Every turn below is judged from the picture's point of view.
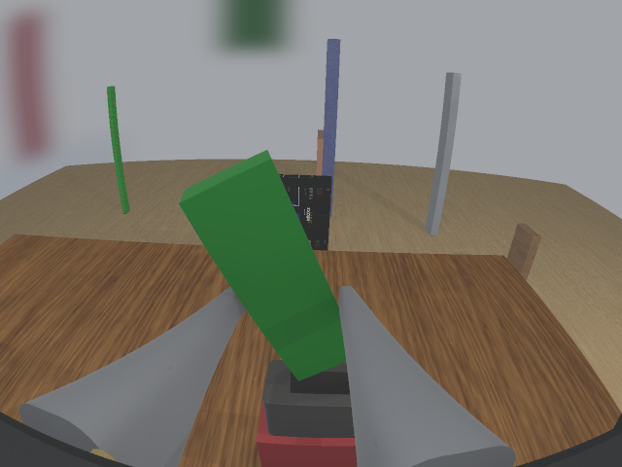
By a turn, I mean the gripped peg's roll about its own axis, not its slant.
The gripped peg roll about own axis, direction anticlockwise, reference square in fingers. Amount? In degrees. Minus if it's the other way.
14

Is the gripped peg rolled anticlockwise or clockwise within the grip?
Anticlockwise
